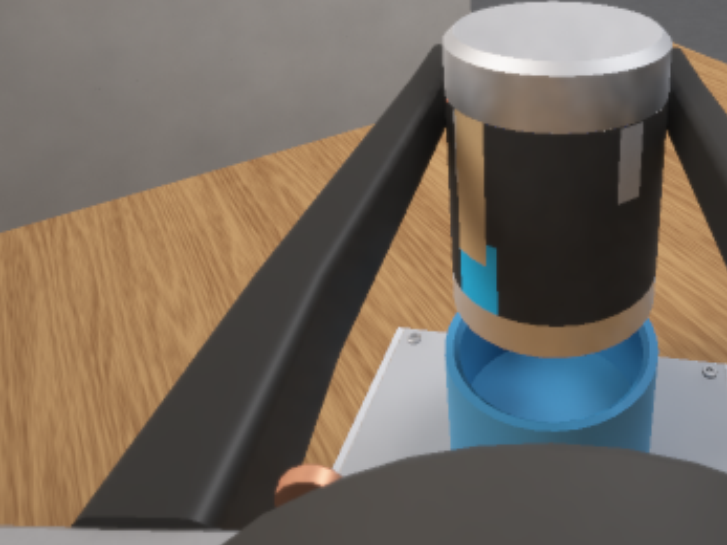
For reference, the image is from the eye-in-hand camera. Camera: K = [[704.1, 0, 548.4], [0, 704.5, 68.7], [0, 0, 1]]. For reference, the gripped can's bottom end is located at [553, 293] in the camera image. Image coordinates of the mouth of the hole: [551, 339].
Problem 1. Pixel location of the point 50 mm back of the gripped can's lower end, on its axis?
[556, 94]
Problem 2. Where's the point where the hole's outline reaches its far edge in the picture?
[552, 279]
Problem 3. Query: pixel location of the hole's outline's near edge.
[550, 417]
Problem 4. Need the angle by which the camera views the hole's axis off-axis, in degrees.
46°
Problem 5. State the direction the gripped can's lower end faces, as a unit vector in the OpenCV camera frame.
[-0.01, 0.94, 0.34]
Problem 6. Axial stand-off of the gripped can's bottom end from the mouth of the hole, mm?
23 mm
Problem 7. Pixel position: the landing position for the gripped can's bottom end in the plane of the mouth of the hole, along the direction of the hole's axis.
[552, 368]
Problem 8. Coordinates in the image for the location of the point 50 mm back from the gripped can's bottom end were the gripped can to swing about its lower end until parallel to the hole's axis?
[556, 99]
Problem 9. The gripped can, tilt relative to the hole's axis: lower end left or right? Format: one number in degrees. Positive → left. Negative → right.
0
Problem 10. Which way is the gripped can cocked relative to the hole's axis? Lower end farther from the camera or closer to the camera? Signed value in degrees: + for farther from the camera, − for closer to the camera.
-3
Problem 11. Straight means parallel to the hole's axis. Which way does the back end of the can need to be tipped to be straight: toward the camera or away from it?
The back end needs to be tipped toward the camera.
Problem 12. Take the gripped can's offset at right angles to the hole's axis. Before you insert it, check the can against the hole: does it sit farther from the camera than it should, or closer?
Closer
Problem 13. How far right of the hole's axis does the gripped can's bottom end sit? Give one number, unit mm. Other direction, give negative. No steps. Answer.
0
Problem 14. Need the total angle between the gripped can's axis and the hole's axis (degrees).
3°
